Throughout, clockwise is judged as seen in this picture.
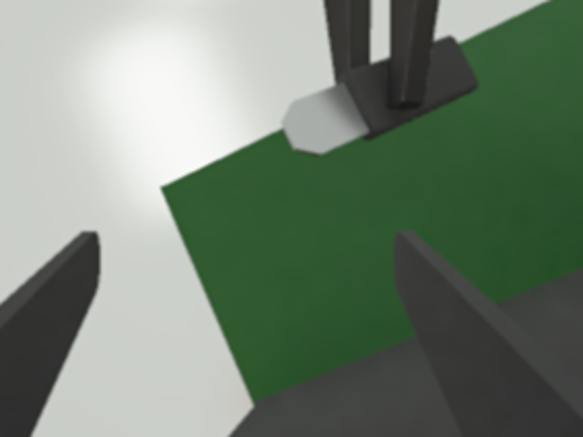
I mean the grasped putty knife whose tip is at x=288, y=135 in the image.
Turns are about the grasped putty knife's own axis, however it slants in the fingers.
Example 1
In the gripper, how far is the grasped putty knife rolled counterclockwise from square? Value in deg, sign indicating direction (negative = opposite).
16
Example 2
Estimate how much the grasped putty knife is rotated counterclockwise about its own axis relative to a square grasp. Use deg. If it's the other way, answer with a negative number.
16
